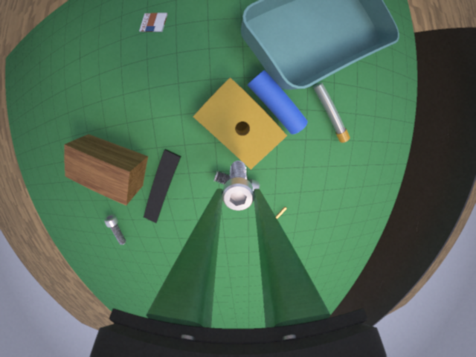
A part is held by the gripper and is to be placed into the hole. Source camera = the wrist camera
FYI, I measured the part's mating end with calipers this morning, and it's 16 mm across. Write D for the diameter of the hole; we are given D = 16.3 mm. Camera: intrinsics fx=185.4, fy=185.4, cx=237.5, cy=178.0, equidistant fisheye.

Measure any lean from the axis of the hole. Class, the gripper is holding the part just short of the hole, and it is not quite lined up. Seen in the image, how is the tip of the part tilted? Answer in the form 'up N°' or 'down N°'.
up 2.4°
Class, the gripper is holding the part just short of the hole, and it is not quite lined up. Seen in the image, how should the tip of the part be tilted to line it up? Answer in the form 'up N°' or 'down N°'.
down 2.4°
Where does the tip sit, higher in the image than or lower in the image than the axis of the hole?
lower
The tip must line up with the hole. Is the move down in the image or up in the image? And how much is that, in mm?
38 mm up
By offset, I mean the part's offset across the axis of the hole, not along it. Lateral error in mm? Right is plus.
-5 mm
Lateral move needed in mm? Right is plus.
5 mm
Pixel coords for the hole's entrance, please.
(242, 128)
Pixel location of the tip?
(238, 167)
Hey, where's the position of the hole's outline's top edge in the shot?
(242, 121)
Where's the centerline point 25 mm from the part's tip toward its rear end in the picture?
(238, 178)
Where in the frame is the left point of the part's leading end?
(231, 167)
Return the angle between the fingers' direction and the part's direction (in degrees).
0.0
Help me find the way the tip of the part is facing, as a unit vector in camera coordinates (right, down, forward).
[0.00, -0.46, 0.89]
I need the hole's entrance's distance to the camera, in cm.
20.2 cm
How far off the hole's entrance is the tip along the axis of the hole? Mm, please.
Can't tell exactly when looking along the axis: about 1 to 23 mm. A side view would settle it.
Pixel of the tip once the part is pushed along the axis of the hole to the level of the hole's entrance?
(237, 161)
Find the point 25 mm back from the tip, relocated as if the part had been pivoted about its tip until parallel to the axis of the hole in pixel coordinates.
(239, 177)
